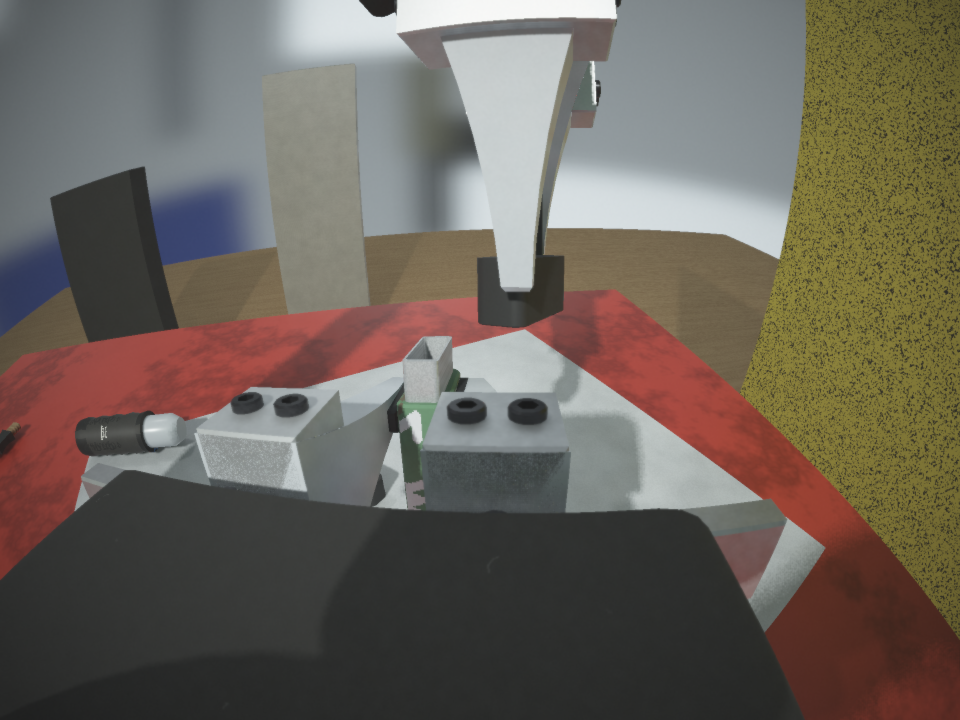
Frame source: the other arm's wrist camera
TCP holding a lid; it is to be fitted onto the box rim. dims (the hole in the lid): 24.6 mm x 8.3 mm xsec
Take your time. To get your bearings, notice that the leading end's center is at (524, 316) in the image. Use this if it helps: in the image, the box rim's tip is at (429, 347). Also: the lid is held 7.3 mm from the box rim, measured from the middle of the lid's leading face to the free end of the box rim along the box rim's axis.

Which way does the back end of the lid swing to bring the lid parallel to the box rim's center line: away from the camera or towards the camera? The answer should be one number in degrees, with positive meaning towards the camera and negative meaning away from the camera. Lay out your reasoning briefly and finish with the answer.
If it were straight, the lid would be seen about 80° from end-on
It's seen about 80° from end-on
Its back end leans 80 - 80 = 0°
So: 0
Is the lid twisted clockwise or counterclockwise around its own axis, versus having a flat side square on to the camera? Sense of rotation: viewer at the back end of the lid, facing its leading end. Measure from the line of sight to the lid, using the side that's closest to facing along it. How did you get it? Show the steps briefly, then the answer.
Across its leading end, its midline runs from (502, 314) to (547, 318)
Square to the camera, that would run from (500, 315) to (548, 316)
So it's rolled about 23° clockwise
So: clockwise
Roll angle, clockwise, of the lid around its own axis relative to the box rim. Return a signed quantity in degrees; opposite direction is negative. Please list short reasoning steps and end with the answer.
Across its leading end, its midline runs from (502, 314) to (547, 318)
Matched to the box rim, that would run from (500, 316) to (548, 316)
So it's rolled about 26° clockwise
So: 26
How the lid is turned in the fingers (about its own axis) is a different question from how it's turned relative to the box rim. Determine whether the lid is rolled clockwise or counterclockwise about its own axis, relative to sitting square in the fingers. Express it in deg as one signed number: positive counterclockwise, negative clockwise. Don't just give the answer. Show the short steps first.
Across its leading end, its midline runs from (502, 314) to (547, 318)
Square in the fingers, that would run from (500, 315) to (548, 316)
So it's rolled about 18° clockwise
So: -18
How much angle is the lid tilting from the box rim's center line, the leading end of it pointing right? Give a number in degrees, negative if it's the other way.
0
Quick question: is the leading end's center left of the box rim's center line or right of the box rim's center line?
right
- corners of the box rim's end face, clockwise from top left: (423, 336), (452, 336), (437, 361), (401, 361)
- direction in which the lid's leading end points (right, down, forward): [0.01, 0.96, 0.27]
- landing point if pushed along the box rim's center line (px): (524, 347)
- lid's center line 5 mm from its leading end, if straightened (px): (524, 294)
